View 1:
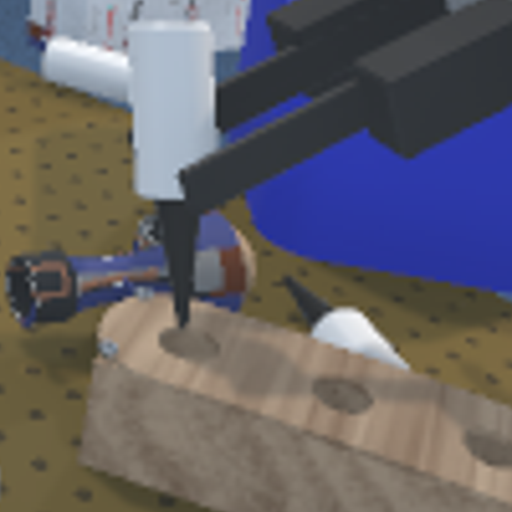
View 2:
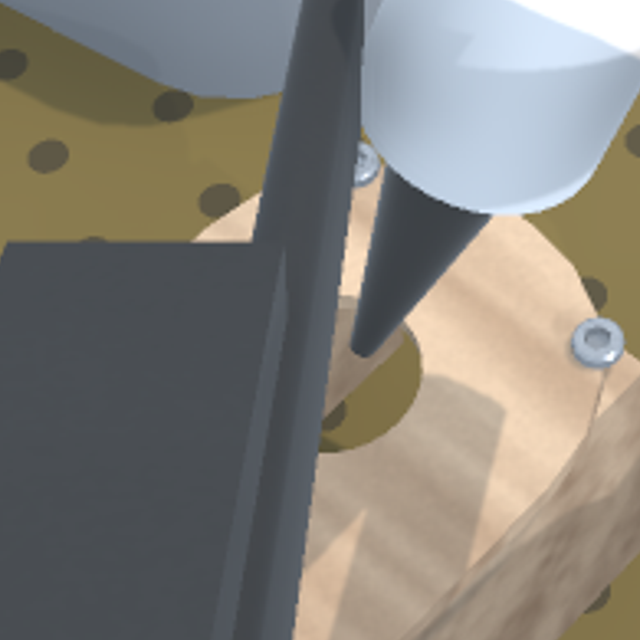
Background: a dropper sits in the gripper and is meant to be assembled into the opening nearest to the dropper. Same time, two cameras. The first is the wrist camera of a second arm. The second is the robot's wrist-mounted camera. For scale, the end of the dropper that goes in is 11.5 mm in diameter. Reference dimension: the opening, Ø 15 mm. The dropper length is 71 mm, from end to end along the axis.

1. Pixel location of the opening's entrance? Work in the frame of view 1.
(189, 343)
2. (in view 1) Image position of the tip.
(182, 328)
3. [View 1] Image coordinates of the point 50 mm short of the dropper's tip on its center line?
(173, 114)
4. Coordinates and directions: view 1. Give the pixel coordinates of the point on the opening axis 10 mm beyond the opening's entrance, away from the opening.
(197, 307)
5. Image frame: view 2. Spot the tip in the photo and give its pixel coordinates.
(363, 345)
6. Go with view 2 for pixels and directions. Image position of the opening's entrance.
(331, 372)
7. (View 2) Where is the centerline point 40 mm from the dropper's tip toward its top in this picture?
(512, 40)
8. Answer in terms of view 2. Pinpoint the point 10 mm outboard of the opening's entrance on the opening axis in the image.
(315, 305)
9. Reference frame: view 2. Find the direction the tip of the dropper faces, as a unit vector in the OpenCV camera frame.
[-0.30, 0.63, 0.71]
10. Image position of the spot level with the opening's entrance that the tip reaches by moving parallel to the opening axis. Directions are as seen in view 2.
(366, 361)
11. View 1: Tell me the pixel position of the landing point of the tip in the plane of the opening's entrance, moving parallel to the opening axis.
(180, 337)
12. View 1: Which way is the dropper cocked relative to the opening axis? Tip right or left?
right
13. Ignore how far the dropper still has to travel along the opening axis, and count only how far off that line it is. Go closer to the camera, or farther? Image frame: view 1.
Closer.
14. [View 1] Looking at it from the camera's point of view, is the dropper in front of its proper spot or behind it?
behind
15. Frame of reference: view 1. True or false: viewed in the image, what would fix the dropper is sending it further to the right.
True
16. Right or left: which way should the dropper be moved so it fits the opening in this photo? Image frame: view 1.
right
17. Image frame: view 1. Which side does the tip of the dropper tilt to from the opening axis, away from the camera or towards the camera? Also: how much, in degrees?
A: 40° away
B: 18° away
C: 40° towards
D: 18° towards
D
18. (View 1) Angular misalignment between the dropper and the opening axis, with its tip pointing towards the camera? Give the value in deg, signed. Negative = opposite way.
18
